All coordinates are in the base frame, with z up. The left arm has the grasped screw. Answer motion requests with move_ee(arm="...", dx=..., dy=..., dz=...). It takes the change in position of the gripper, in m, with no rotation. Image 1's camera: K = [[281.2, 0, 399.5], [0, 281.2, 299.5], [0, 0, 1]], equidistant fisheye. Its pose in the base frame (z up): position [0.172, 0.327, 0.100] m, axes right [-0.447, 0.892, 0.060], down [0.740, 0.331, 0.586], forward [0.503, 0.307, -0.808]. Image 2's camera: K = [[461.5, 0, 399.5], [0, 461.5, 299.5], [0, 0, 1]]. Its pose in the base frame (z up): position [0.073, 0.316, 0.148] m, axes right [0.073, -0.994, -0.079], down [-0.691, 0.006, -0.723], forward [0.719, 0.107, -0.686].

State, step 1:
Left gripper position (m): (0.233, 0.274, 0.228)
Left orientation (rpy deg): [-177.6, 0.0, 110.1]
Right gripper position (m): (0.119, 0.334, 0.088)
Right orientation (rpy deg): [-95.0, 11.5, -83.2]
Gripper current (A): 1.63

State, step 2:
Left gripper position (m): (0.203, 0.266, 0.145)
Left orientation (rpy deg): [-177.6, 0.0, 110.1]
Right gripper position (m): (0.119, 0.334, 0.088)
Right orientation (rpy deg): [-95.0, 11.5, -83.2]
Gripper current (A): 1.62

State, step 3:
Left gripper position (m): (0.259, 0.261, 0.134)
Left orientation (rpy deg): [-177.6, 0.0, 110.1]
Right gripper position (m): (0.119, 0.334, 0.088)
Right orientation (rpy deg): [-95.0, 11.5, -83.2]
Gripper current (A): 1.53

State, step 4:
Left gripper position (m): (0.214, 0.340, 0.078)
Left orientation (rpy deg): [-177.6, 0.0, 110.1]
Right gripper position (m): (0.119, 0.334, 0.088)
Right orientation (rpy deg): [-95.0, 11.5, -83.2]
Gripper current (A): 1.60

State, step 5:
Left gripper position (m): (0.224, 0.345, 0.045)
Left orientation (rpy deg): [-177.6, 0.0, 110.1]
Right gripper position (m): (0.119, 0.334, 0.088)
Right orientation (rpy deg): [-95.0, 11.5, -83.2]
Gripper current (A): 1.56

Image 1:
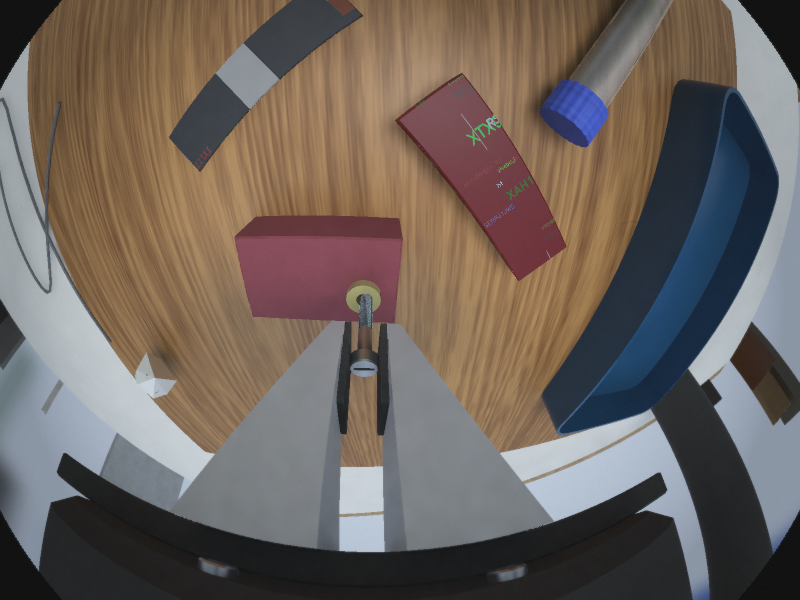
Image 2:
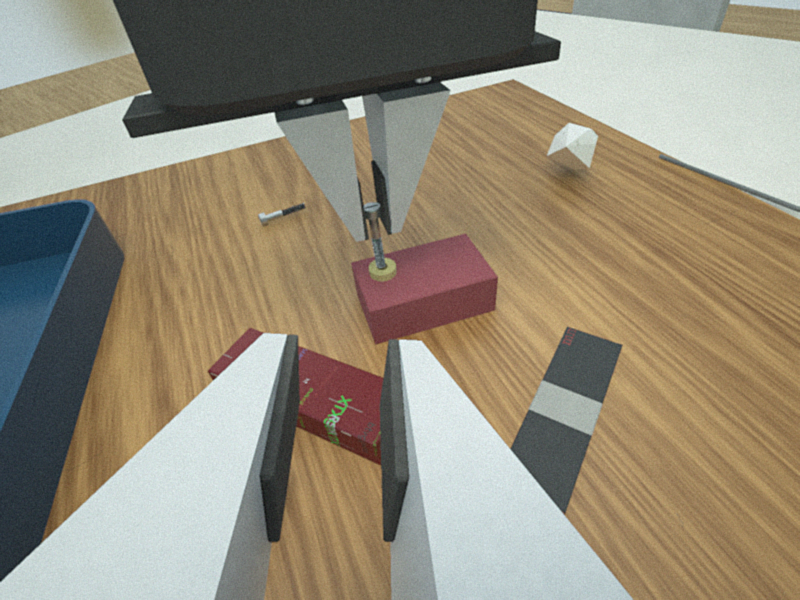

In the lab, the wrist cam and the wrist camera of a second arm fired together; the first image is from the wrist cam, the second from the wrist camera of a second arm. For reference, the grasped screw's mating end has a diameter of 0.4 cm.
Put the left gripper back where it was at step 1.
move_ee(arm="left", dx=0.009, dy=-0.071, dz=0.183)

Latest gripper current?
1.56 A

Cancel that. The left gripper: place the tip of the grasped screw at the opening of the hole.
move_ee(arm="left", dx=0.003, dy=0.000, dz=-0.003)

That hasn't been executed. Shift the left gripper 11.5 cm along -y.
move_ee(arm="left", dx=0.000, dy=-0.115, dz=0.000)
